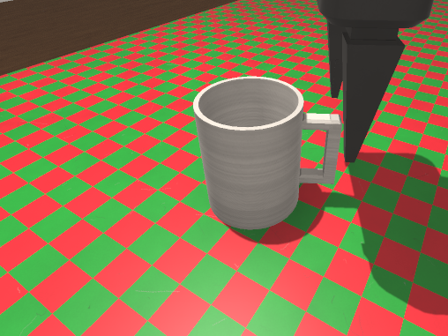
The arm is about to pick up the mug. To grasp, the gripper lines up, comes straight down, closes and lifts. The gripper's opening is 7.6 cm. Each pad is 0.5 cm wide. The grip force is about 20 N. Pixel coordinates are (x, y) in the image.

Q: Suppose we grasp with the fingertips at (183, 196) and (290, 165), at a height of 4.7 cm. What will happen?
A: A finger hits the mug on the way in.
